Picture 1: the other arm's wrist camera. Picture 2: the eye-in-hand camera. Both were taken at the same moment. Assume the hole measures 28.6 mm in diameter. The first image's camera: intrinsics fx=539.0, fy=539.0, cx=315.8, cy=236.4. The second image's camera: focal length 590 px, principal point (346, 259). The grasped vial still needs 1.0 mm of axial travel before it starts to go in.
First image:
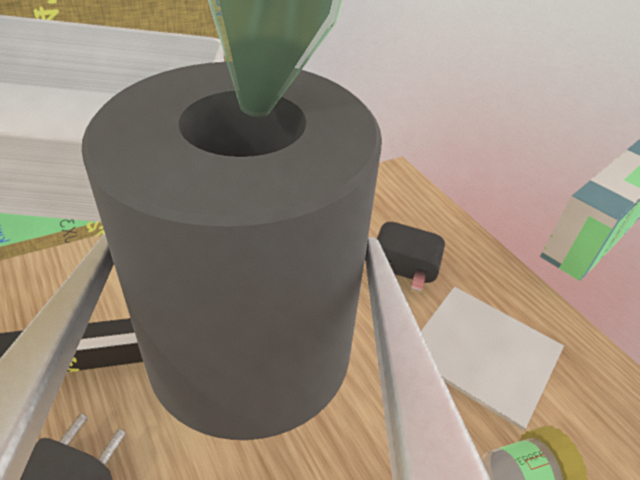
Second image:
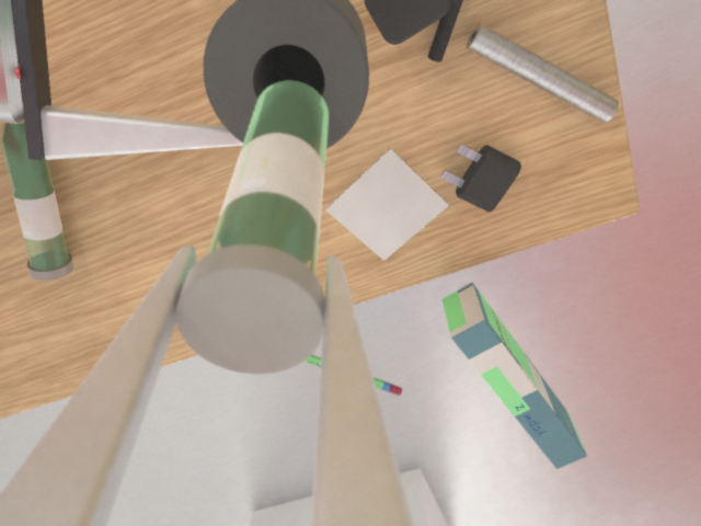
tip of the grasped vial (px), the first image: (254, 109)
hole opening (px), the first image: (243, 120)
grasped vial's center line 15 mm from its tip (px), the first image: (265, 46)
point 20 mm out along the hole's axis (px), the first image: (238, 33)
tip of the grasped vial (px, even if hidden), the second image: (297, 90)
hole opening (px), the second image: (288, 82)
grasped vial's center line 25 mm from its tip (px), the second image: (291, 117)
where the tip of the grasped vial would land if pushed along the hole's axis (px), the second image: (297, 90)
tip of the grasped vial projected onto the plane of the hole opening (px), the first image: (255, 113)
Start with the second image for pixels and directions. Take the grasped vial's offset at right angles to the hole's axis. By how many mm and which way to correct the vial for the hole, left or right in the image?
3.2 mm left
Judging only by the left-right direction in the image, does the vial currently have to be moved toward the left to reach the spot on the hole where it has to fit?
Yes
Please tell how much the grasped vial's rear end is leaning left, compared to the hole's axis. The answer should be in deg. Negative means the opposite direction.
-0.1
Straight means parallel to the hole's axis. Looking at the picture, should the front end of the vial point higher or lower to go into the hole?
lower
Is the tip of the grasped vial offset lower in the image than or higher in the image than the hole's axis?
lower
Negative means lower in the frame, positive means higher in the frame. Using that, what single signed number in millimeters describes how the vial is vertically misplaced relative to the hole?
-2.8 mm
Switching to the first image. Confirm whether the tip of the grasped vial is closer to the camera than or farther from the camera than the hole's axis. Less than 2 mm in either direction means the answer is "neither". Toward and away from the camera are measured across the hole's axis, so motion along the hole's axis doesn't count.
farther
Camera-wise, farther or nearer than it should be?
Farther
